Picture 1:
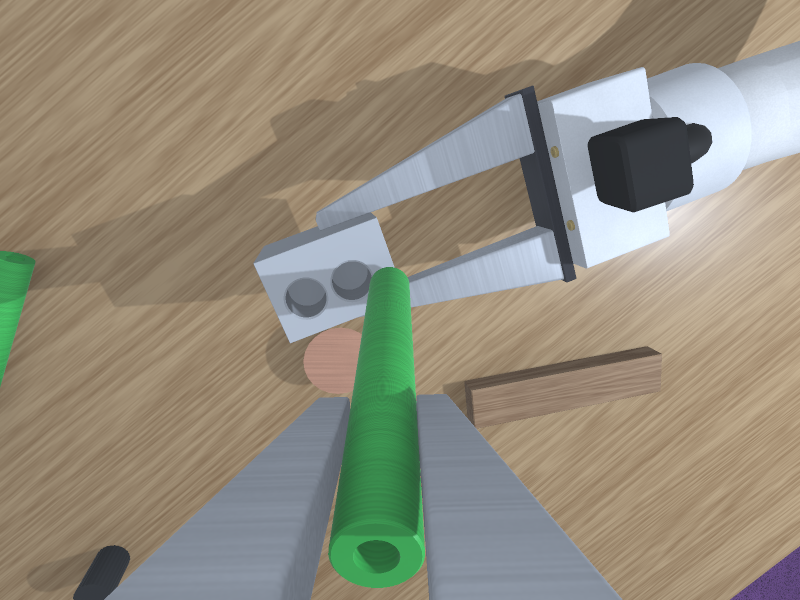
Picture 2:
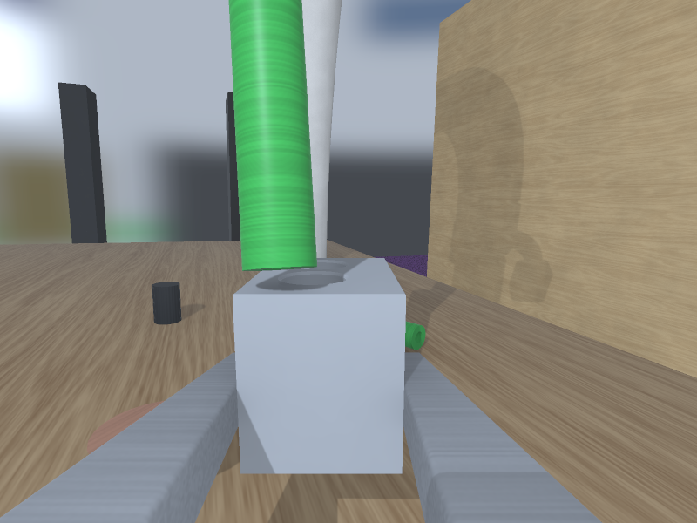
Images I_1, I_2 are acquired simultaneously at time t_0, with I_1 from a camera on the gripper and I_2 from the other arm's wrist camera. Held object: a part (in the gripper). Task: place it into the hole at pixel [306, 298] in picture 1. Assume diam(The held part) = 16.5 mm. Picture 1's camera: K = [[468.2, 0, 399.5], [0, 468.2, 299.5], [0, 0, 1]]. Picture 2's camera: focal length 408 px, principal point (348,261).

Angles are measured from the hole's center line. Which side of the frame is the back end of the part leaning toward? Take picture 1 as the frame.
Left
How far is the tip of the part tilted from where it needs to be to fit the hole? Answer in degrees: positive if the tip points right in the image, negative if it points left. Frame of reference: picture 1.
+11°
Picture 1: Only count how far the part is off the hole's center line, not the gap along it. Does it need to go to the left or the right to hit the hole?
left
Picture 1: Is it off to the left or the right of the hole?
right
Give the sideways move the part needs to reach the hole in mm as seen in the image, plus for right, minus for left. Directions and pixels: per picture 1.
-35 mm
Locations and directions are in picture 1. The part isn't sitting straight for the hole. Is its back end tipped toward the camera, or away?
Away
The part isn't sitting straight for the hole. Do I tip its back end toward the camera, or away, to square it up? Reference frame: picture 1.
Toward
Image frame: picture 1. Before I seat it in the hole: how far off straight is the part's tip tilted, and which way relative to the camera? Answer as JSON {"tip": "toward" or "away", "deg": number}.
{"tip": "toward", "deg": 5}
